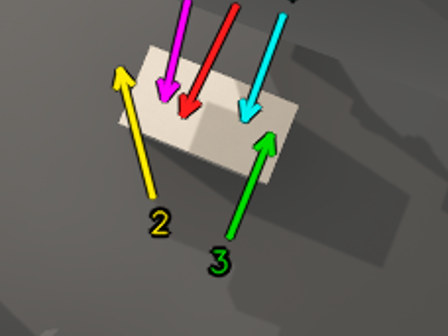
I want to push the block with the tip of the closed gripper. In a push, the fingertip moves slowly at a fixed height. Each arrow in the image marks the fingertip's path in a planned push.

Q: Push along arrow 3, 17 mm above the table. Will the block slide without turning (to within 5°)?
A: No.
